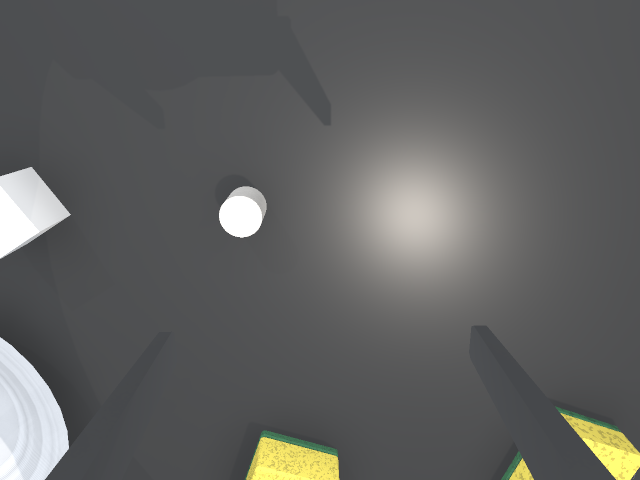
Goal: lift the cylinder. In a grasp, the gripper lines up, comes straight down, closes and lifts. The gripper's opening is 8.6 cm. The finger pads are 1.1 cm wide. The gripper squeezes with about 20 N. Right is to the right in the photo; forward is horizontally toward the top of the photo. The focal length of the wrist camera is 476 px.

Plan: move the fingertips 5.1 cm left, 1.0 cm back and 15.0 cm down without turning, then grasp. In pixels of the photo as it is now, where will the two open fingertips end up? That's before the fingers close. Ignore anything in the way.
(163, 227) and (307, 224)

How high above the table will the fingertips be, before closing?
1.7 cm

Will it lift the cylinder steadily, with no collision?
Yes.

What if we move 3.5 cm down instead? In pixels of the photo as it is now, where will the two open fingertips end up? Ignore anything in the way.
(203, 293) and (440, 289)

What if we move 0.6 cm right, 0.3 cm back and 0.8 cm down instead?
(202, 340) and (479, 335)

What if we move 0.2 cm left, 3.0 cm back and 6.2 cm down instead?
(218, 330) and (415, 326)

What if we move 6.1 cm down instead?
(217, 267) and (425, 263)

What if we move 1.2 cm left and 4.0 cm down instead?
(173, 288) and (404, 283)

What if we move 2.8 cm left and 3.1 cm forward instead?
(60, 244) and (377, 238)

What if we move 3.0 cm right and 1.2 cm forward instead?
(276, 306) and (579, 300)

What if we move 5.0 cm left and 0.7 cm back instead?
(10, 366) and (300, 360)
